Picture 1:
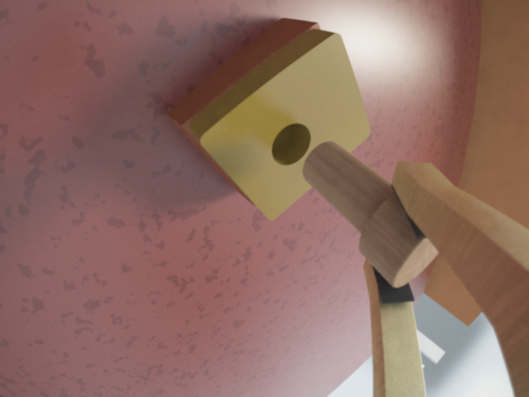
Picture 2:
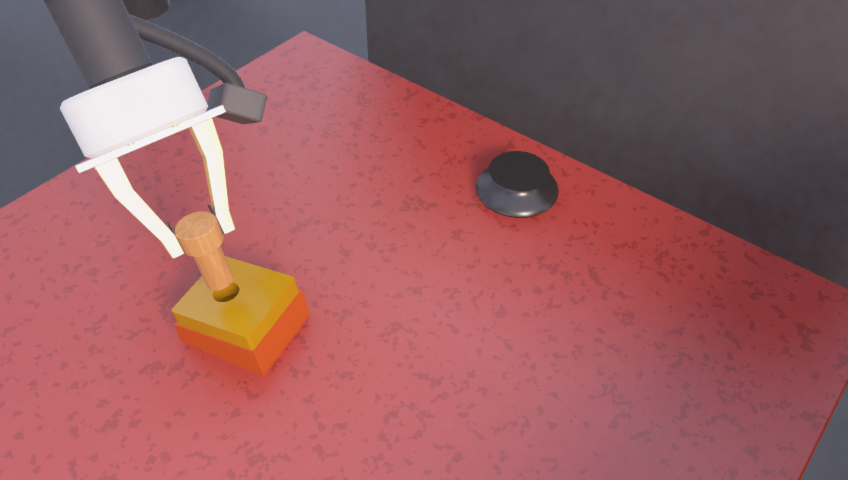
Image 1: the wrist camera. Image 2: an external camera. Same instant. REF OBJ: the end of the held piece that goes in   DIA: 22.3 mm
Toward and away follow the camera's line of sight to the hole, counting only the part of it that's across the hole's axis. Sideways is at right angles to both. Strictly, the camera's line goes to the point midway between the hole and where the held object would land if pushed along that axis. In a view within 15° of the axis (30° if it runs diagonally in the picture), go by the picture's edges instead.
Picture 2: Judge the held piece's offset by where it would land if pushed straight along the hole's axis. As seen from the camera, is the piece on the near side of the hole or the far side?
near

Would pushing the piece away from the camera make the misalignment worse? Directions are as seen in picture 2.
No
